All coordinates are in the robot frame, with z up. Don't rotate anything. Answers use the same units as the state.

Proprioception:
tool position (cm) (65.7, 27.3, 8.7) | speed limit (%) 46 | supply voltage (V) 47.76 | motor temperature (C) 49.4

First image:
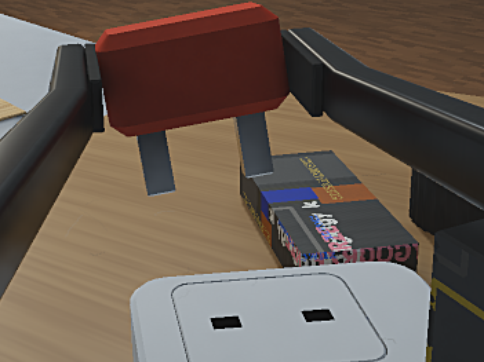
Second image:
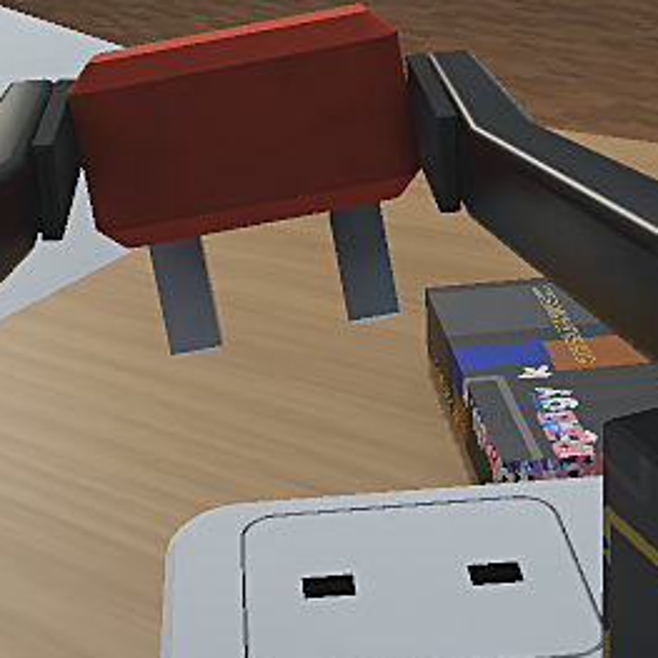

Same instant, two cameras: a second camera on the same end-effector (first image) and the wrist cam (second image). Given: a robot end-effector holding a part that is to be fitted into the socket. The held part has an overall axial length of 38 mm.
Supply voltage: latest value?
47.76 V

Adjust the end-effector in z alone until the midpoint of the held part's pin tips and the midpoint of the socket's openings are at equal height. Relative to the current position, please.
(0.0, 0.0, -3.7)
